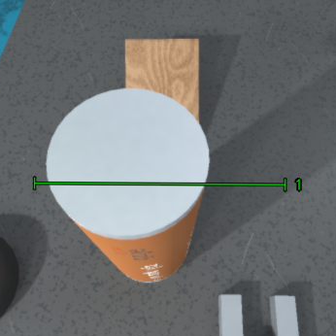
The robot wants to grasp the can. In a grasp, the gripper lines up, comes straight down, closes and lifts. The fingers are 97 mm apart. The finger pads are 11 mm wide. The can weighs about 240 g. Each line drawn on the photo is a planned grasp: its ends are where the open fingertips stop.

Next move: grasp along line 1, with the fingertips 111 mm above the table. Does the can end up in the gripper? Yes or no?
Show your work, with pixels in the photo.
Open fingertips: (34, 183) and (285, 184)
Way in: clear.
The fingers overlap it by 23 mm from their tips.
Width at the pads: 53 mm
Once gripped, the pads press on it about 5° from head-on.
Weight: about 240 g
Center of mass: (142, 214), 2 mm horizontally from the middle of where it's gripped
The pads can hold that.
Answer: Yes
